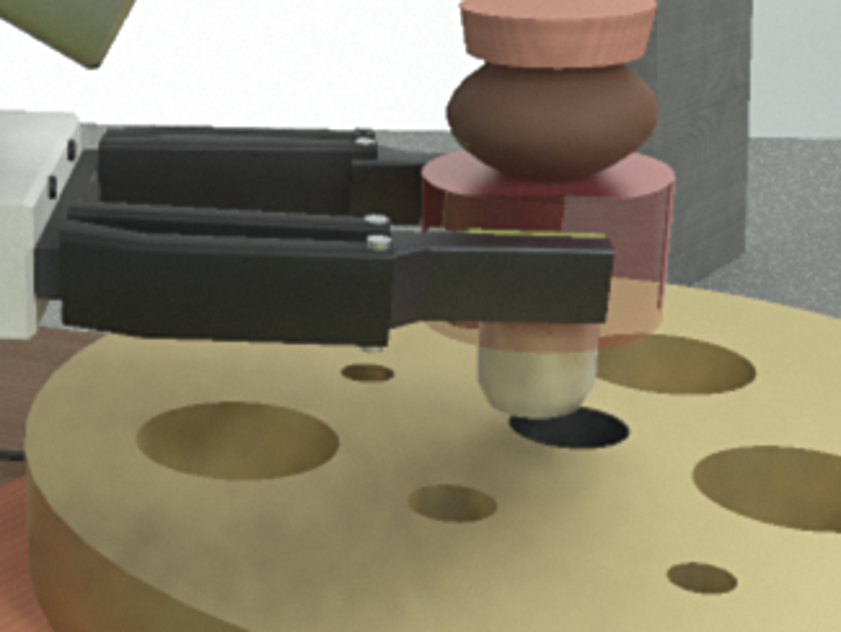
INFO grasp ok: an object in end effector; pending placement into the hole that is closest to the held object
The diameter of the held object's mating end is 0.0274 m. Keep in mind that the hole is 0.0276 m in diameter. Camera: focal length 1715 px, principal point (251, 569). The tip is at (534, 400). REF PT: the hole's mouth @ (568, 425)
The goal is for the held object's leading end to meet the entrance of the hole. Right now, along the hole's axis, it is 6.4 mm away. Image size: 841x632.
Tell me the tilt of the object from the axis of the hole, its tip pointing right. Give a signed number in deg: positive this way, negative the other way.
+3
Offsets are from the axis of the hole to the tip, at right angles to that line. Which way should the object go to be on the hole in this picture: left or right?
right
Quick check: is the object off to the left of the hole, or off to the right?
It's off to the left.
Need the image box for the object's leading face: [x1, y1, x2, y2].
[488, 384, 581, 418]
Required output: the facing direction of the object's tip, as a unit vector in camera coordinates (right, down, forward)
[0.02, 0.89, 0.45]
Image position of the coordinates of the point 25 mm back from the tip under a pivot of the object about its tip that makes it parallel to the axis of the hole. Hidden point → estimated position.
(545, 298)
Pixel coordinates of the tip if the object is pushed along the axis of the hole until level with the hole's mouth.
(531, 426)
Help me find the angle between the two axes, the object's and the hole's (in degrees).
3
